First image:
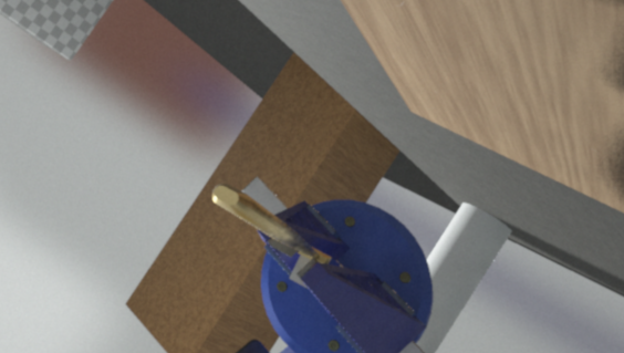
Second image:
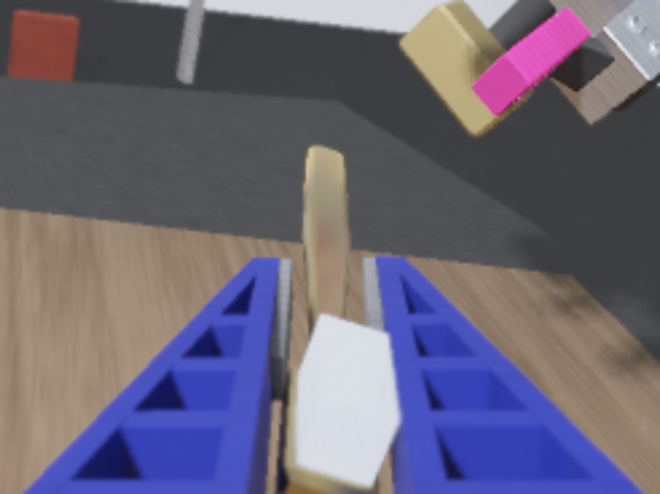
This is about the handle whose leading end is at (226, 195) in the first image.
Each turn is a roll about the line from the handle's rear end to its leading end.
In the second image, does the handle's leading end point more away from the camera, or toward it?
Away
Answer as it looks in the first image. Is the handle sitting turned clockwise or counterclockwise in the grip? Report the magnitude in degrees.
Counterclockwise, 19°
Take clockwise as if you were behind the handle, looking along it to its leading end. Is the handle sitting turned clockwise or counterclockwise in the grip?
Clockwise
